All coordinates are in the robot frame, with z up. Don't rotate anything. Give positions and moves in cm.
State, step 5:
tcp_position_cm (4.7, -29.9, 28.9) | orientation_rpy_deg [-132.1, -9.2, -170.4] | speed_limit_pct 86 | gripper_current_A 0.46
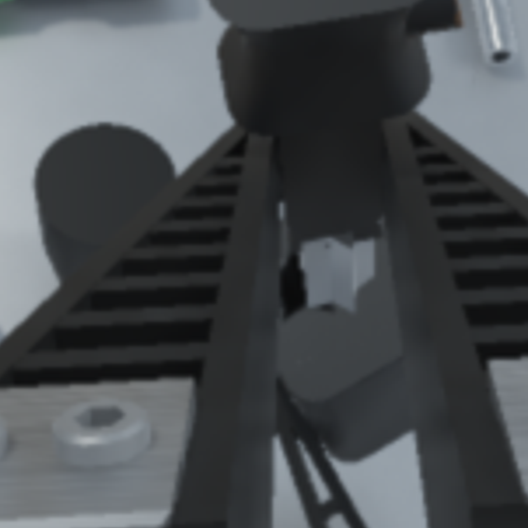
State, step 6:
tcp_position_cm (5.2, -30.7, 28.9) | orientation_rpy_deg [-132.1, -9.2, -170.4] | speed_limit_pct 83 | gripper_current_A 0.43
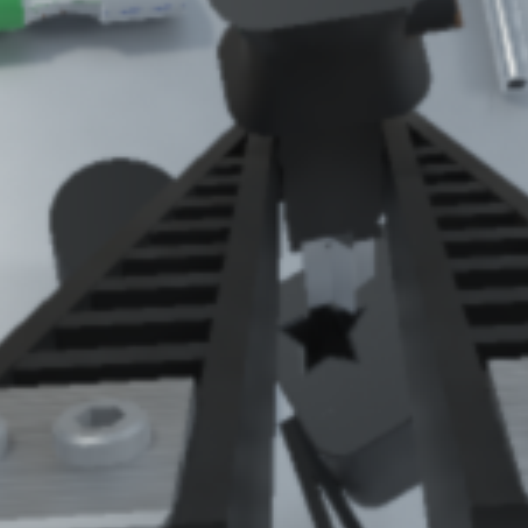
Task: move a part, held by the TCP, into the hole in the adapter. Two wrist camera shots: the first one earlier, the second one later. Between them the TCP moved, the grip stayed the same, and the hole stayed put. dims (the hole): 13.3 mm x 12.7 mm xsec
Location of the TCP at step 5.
(4.7, -29.9, 28.9)

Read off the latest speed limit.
83%
